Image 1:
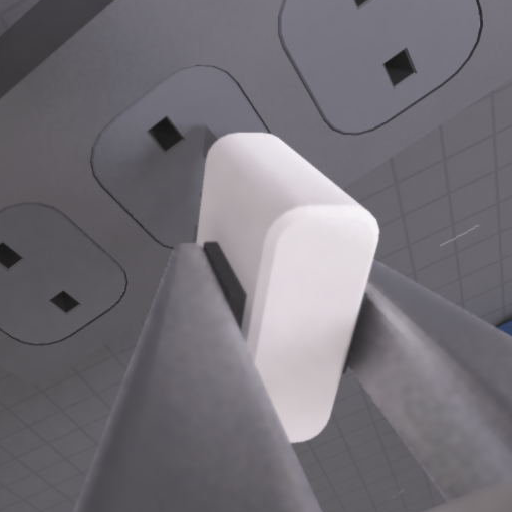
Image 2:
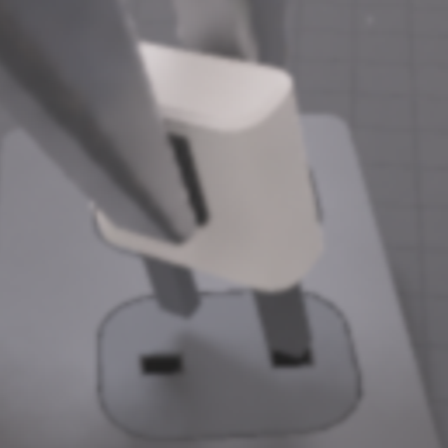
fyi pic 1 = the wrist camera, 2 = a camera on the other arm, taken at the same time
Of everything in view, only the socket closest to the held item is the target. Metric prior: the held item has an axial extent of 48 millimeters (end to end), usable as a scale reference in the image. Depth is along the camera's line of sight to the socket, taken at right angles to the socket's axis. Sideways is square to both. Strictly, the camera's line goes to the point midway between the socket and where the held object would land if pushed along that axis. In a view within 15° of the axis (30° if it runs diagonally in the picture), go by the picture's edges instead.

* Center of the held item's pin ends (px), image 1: (207, 190)
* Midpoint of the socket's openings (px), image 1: (192, 168)
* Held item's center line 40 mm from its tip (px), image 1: (279, 303)
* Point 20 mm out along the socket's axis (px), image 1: (229, 222)
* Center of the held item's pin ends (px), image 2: (234, 326)
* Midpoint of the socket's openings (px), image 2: (226, 360)
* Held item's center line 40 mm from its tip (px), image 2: (176, 124)
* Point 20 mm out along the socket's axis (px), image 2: (229, 269)
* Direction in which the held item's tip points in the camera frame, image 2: [0.23, 0.64, 0.73]
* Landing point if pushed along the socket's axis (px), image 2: (233, 360)
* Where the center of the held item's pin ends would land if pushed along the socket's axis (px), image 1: (194, 171)

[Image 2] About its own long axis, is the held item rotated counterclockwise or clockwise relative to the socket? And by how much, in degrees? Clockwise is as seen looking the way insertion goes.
Clockwise, 40°

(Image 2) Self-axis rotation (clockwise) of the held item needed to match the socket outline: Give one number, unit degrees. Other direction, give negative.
-40

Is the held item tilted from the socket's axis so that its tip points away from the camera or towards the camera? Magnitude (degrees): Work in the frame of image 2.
Away, 2°

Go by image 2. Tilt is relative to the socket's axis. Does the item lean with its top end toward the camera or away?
toward

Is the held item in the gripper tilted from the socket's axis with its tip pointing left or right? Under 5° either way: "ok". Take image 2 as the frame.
Right

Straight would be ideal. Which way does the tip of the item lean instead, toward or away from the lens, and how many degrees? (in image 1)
Away from the lens, 13°

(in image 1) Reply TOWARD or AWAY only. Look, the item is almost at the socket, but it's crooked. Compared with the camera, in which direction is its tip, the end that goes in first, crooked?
AWAY
